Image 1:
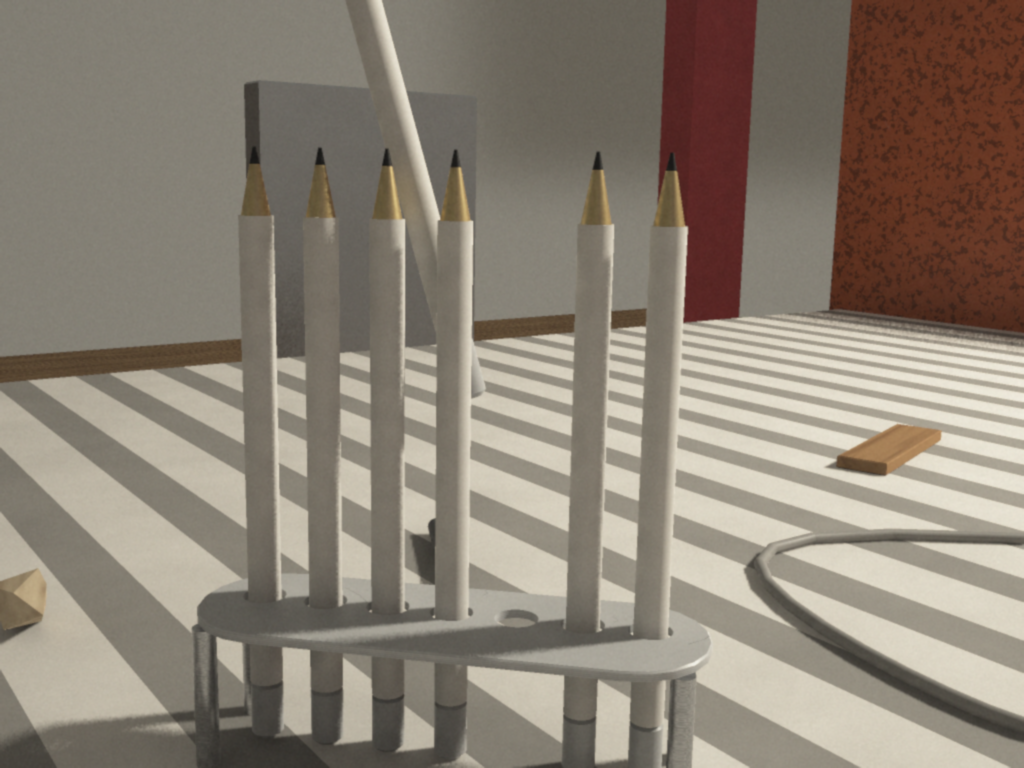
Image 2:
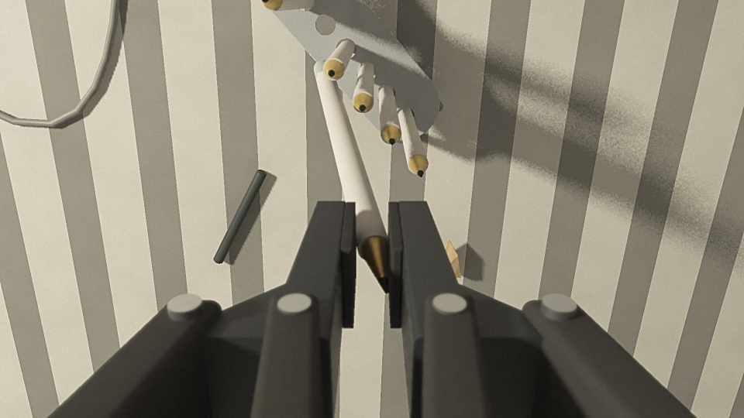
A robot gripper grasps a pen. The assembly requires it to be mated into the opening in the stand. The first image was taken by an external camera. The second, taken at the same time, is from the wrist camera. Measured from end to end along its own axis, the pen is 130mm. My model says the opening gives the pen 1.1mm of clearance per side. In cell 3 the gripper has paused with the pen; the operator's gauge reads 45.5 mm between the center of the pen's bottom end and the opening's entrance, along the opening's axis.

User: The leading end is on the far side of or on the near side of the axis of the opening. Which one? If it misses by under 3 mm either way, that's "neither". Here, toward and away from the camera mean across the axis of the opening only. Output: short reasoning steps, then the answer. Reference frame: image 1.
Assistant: Leading end at (470, 397), opening at (516, 618)
Gap along the axis ≈ 45.5 mm
Pushed straight in, it lands at (468, 599)
Its miss has a component of 18.1 px to the far side
Scale that way ≈ 1.82 px/mm
Offset = 18.1 / 1.82 = 9.9 mm
Answer: Far side
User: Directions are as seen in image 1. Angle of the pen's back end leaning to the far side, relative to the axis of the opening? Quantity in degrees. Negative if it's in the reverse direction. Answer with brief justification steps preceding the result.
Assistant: If it were straight, the pen would be seen about 78° from end-on
It's seen about 83° from end-on
Its back end leans 83 - 78 = 5° to the far side, so its leading end points to the near side
Answer: 5
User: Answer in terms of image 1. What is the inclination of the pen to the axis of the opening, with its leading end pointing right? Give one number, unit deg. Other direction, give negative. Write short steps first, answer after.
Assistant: Leading end at (470, 397)
50 mm back along its center line: (408, 167)
If it were straight, that would be at (473, 158)
The difference has a component of 66.1 px left
At about 4.85 px/mm, that's 66.1 / 4.85 = 13.6 mm
Its back end leans asin(13.6 / 50) = 16° that way, so its leading end points right
Answer: 16
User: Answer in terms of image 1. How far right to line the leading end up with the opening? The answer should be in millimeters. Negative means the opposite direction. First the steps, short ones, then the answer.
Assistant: Leading end at (470, 397), opening at (516, 618)
Gap along the axis ≈ 45.5 mm
Pushed straight in, it lands at (468, 599)
Its miss has a component of 48.4 px left
Scale that way ≈ 4.62 px/mm
Offset = 48.4 / 4.62 = 10.5 mm
Answer: 10.5
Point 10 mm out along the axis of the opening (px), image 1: (517, 573)
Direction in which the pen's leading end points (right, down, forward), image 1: [0.26, 0.96, 0.11]
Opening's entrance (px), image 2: (325, 24)
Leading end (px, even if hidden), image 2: (322, 67)
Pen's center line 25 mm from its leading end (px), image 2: (329, 91)
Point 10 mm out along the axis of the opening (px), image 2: (323, 25)
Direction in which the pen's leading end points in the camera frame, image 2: [-0.17, -0.55, 0.82]
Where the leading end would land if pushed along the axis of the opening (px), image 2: (331, 57)
